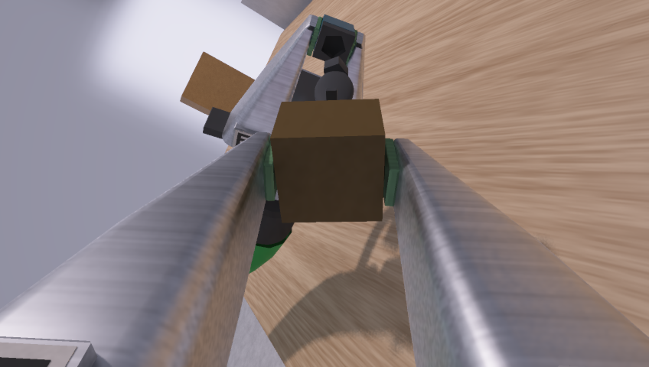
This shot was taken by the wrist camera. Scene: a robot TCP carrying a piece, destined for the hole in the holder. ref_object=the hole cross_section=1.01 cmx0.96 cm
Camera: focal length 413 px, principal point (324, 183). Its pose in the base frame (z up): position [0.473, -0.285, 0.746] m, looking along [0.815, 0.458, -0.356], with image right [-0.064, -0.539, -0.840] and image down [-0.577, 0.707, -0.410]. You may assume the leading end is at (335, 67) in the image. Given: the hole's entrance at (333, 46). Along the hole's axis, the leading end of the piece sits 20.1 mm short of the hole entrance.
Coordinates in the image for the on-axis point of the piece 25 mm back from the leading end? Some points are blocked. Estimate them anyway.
(334, 93)
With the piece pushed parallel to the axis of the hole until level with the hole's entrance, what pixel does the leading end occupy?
(335, 53)
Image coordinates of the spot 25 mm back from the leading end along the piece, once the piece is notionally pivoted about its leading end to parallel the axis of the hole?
(335, 90)
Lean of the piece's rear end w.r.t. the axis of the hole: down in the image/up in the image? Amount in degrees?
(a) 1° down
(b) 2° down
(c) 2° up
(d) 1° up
b
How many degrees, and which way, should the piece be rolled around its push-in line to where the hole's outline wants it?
22° clockwise.
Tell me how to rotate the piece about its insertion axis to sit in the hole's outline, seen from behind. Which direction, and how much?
Clockwise, 22 degrees
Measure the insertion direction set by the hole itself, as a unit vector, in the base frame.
[0.99, 0.00, -0.11]
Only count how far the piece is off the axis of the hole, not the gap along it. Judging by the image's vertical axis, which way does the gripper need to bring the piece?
Up
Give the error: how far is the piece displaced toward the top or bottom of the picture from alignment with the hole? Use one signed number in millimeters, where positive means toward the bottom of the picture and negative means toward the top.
+2.7 mm
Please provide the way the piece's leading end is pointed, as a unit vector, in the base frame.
[0.99, -0.04, -0.10]
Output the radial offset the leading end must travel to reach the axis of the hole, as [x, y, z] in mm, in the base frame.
[0.2, -1.8, 2.1]
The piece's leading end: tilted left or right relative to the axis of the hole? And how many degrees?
1° right
